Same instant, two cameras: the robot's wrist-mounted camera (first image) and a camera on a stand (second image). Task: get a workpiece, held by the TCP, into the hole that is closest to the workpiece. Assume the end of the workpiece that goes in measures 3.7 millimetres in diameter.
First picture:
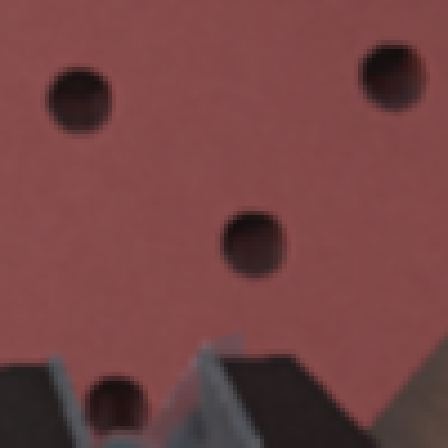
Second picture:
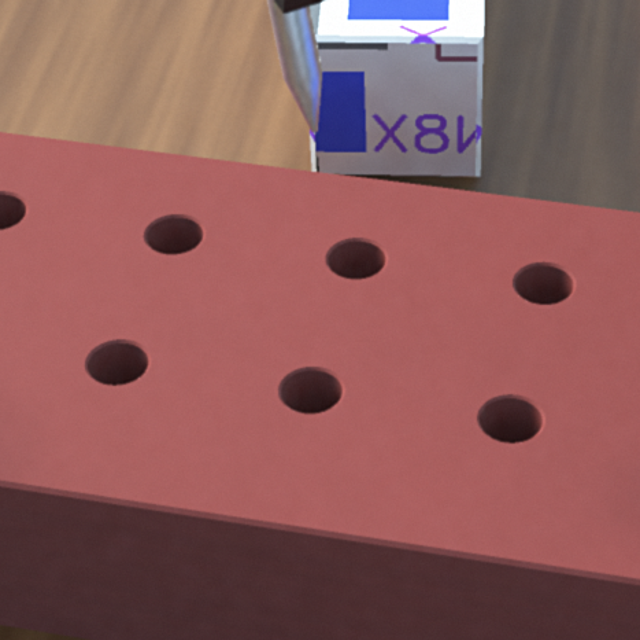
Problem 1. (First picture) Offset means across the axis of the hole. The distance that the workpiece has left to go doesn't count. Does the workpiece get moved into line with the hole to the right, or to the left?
right

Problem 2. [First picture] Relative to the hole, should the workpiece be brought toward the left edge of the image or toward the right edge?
It should be brought toward the right edge.

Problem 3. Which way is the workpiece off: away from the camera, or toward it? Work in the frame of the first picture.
toward

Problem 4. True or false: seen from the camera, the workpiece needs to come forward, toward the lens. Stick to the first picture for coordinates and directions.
False

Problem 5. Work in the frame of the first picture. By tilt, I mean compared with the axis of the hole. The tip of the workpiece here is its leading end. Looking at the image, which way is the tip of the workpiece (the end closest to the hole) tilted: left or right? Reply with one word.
right

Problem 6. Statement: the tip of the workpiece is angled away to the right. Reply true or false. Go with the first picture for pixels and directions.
true

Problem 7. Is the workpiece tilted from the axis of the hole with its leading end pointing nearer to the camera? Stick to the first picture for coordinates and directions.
No

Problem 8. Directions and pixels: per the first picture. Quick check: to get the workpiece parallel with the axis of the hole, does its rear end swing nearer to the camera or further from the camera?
Further
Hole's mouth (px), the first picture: [256, 244]
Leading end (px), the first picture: [240, 334]
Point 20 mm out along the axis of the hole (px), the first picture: [292, 343]
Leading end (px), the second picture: [314, 131]
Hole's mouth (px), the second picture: [311, 390]
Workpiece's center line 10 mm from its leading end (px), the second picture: [293, 28]
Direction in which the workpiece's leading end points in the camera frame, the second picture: [0.18, 0.89, 0.41]
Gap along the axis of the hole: 28 mm
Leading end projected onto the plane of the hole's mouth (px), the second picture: [326, 345]
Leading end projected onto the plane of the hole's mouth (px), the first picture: [198, 198]

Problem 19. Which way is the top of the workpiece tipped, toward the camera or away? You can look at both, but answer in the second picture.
away
